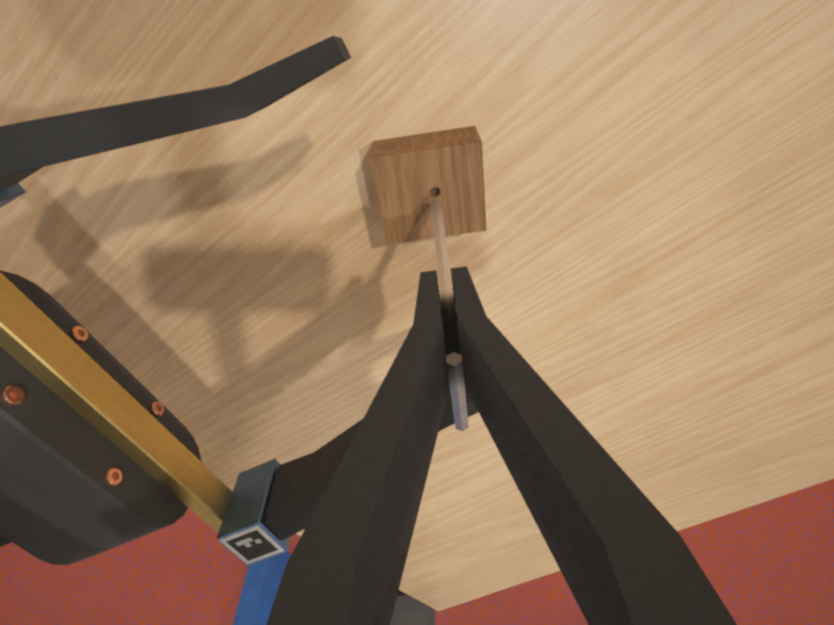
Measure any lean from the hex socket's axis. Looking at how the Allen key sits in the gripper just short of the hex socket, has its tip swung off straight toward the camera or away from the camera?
Its tip has swung 7° toward the camera.

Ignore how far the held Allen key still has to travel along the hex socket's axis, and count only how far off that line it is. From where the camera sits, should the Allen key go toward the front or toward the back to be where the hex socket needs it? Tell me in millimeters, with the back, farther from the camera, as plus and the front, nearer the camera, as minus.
-1 mm

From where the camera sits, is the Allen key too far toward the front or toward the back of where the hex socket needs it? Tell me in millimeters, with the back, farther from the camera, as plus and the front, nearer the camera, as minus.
+1 mm
